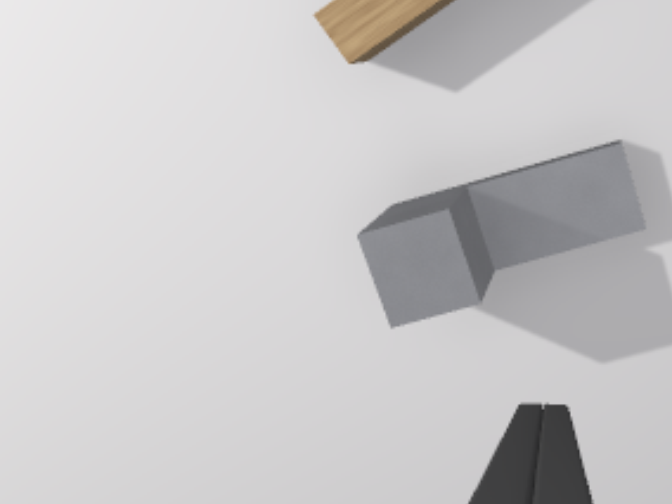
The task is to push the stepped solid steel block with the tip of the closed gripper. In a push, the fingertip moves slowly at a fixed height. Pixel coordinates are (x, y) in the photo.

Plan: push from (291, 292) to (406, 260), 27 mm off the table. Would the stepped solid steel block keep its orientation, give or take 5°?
Yes
